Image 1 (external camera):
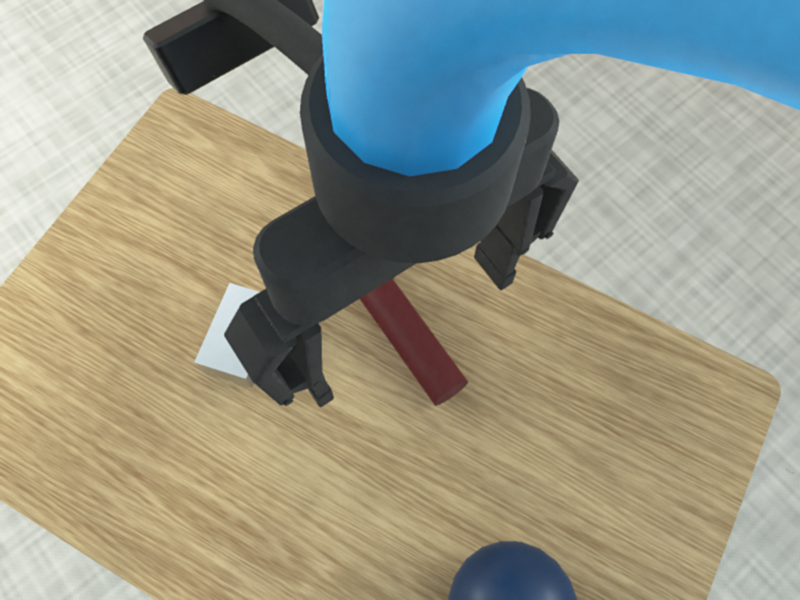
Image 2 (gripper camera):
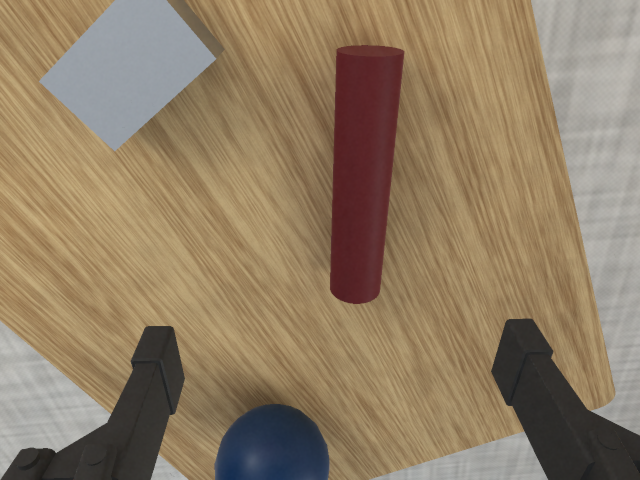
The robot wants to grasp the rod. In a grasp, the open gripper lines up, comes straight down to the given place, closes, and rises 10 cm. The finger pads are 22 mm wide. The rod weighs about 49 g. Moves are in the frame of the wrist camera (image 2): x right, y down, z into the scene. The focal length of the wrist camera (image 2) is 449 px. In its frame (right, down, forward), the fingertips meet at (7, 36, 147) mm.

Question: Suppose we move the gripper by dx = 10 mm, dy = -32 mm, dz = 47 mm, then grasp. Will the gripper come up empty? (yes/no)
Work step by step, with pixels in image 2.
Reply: Open fingertips: (237, 250) and (477, 246)
Their height above the table: 28 mm
Way in: clear.
Between the pads: nothing. They close 3 mm short of it.
Answer: yes

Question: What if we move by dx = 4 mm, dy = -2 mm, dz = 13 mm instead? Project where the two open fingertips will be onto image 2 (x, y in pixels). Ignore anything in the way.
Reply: (201, 338) and (493, 332)

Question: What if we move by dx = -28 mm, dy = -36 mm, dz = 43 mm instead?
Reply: (146, 242) and (392, 238)

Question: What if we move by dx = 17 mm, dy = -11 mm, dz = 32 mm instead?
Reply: (249, 305) and (509, 300)

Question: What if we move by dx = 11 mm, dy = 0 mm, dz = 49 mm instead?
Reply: (240, 324) and (478, 319)

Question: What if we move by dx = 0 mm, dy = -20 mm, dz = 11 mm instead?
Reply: (189, 287) and (485, 282)

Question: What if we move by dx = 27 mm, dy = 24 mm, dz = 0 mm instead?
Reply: (262, 426) and (578, 417)

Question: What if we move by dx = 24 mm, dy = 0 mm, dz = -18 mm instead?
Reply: (243, 368) and (602, 360)
